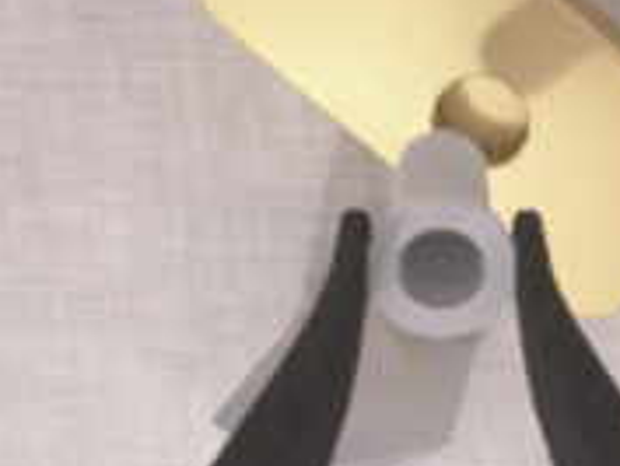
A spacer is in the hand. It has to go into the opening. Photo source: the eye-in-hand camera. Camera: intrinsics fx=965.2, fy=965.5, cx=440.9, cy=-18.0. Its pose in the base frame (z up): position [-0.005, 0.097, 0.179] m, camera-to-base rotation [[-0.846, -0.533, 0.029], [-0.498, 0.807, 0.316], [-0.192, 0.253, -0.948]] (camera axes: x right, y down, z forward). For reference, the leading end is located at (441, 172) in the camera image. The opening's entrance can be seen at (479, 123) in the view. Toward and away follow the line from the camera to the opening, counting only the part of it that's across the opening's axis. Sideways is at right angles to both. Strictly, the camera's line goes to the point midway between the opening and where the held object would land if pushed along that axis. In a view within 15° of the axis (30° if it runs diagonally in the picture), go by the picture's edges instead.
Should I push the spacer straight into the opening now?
Not yet. Swing the spacer's tail end 10 deg left and 6 deg farther from the camera, pivoting on its leading end. Move the spacer 0.3 cm right. Then push it straight in.

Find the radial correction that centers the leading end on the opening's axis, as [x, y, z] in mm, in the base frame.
[-2.8, -0.6, 0.0]

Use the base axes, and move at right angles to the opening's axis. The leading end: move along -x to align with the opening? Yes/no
yes

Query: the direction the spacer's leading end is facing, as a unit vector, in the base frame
[0.15, 0.13, -0.98]

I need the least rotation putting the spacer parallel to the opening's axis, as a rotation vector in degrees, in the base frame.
[-7, 9, 0]

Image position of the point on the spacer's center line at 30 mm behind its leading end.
(441, 267)

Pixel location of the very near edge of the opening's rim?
(497, 82)

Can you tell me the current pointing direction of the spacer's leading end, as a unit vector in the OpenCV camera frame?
[0.00, -0.22, 0.97]

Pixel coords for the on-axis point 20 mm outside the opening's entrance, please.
(461, 170)

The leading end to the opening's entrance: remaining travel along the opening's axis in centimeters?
2.3 cm

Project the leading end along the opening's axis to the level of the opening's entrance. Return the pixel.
(465, 118)
